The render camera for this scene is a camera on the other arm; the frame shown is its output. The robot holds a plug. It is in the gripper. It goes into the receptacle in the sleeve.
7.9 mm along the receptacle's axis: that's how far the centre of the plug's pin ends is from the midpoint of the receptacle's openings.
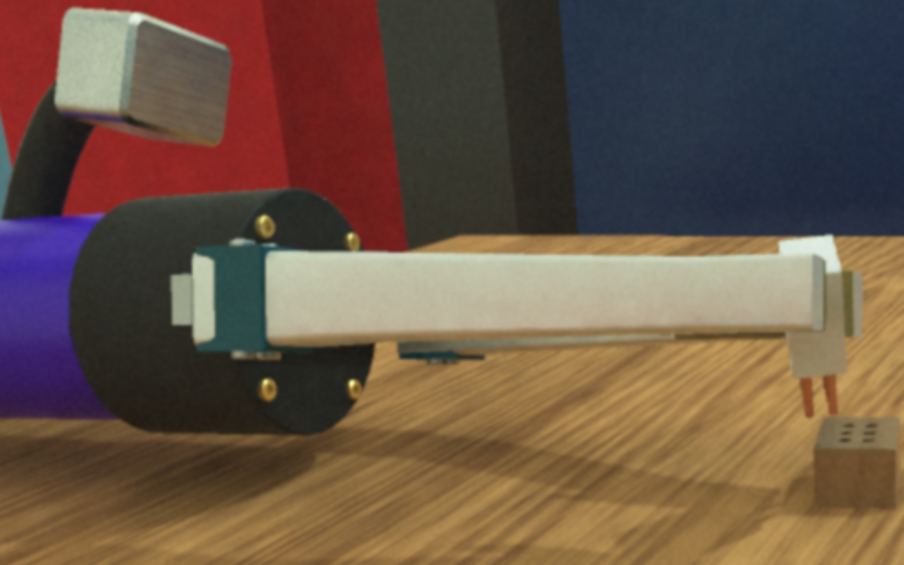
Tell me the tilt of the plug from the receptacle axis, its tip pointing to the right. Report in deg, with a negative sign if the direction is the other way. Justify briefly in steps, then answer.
Tip at [818, 401]
10 mm back along its center line: [816, 362]
If it were straight, that would be at [817, 356]
The difference has a component of 1.3 px to the left
At about 4.69 px/mm, that's 1.3 / 4.69 = 0.3 mm
Its tail end leans asin(0.3 / 10) = 2° that way, so its tip points to the right
Answer: 2
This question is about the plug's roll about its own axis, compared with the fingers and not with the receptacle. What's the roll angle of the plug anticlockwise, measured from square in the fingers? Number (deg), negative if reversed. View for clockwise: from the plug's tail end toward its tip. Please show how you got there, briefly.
Across its tip, its midline runs from [804, 402] to [833, 399]
Square in the fingers, that would run from [804, 399] to [833, 402]
So it's rolled about 20° anticlockwise
Answer: 20
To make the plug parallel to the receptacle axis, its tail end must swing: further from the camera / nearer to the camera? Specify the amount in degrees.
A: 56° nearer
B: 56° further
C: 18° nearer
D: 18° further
D
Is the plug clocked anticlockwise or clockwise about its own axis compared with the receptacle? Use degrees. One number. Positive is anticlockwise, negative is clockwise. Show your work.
Across its tip, its midline runs from [804, 402] to [833, 399]
Matched to the receptacle, that would run from [804, 401] to [833, 401]
So it's rolled about 12° anticlockwise
Answer: 12
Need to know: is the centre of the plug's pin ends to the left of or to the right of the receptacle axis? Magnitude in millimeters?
8.4 mm left
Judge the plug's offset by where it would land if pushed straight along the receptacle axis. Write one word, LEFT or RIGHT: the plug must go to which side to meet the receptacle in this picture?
RIGHT
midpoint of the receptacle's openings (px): [858, 432]
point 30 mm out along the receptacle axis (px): [855, 298]
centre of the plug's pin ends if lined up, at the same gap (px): [857, 398]
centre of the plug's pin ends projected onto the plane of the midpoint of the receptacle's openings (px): [819, 435]
